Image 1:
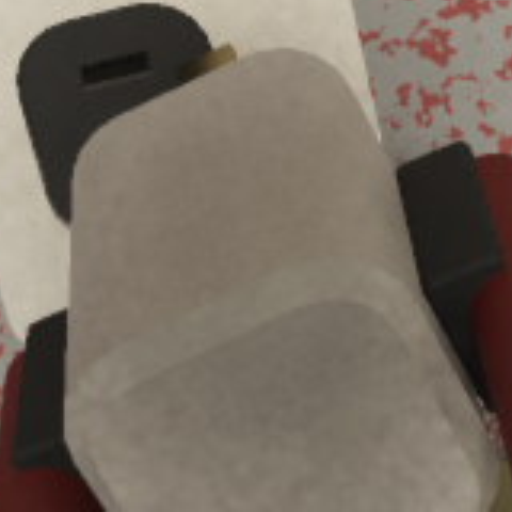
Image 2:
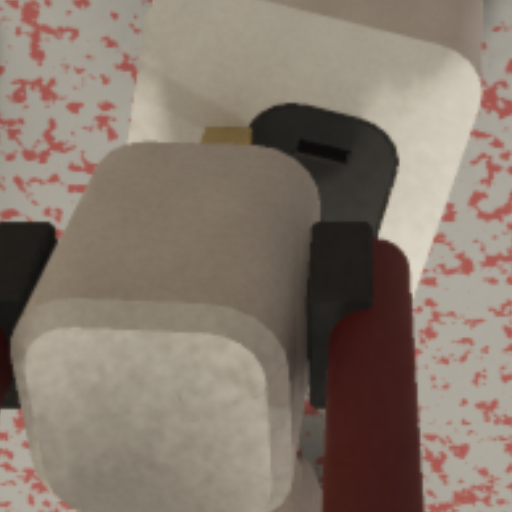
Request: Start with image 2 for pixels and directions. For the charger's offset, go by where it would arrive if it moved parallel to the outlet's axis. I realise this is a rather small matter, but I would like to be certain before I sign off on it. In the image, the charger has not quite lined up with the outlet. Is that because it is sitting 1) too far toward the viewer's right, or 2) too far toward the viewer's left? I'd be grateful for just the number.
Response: 2
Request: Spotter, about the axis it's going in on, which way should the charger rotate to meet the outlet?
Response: Clockwise
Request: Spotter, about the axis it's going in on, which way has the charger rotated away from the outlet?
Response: Counterclockwise
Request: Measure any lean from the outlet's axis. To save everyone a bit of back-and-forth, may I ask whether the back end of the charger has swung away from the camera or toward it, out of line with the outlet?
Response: Toward
